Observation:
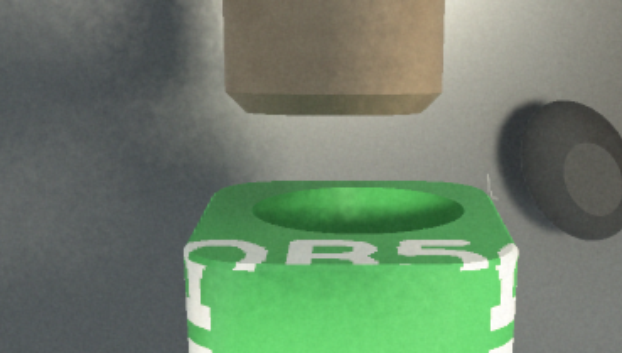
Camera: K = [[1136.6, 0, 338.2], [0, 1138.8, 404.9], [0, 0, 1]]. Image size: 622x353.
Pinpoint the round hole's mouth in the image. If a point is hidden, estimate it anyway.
(358, 208)
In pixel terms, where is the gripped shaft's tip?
(333, 112)
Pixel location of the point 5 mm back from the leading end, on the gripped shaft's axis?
(333, 60)
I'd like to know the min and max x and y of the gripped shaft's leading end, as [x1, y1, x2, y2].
[245, 108, 421, 116]
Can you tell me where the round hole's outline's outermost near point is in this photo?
(359, 234)
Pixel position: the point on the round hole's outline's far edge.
(357, 187)
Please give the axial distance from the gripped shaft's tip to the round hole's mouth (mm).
9.9
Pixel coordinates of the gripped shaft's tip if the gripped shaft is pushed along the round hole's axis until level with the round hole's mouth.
(333, 208)
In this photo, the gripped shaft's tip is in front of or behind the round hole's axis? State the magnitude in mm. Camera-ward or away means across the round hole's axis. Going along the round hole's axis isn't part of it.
0.1 mm in front
